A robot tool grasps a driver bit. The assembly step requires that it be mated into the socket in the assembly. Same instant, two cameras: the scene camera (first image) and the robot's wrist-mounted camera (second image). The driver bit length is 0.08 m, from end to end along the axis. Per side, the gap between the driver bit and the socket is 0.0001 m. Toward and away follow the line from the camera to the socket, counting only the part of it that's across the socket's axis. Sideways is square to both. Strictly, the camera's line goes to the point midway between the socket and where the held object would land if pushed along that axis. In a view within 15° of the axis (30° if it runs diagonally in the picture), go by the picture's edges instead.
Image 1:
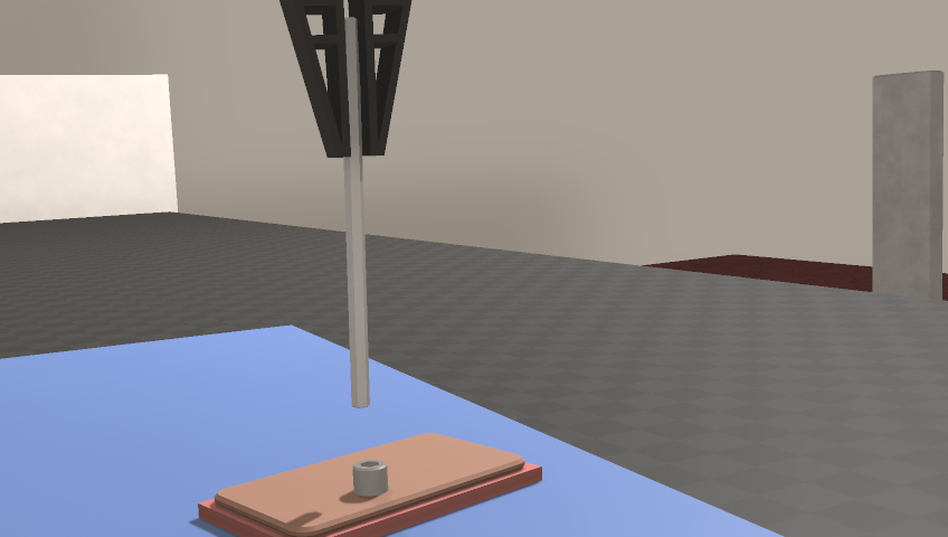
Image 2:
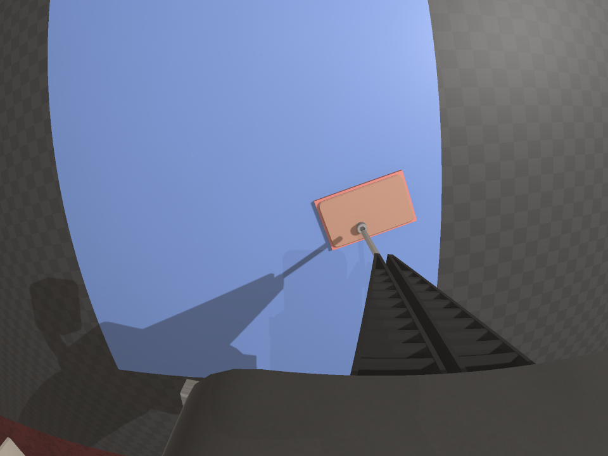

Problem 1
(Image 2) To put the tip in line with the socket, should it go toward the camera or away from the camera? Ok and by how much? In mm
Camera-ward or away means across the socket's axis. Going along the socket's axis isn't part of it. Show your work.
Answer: Image 2: tip at (363, 232), socket at (362, 229)
Image 1: tip at (360, 406), socket at (369, 464)
Let g be the gap along the axis, d the offset away from image 2's camera, and s the offset to the right in image 2
s ≈ 0.0 mm
In image 2 it looks 2.3 mm out along the axis: 0.33 g + 0.94 d = 2.3
In image 1 it looks 12.1 mm out along the axis: 0.96 g - 0.21 d + 0.19 s = 12.1
Solving: g = 12.2 mm, d = -1.8 mm
Answer: Away, 1.8 mm
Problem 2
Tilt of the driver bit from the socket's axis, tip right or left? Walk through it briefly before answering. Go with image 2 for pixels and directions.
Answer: Tip at (363, 232)
30 mm back along its center line: (372, 248)
If it were straight, that would be at (371, 248)
The difference has a component of 1.5 px right
At about 1.75 px/mm, that's 1.5 / 1.75 = 0.9 mm
Its back end leans asin(0.9 / 30) = 2° that way, so its tip points left
Answer: Left
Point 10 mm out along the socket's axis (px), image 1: (367, 417)
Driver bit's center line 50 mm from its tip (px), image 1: (353, 167)
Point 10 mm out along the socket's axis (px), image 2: (364, 233)
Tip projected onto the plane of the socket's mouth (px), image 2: (361, 226)
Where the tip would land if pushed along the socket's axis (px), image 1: (363, 462)
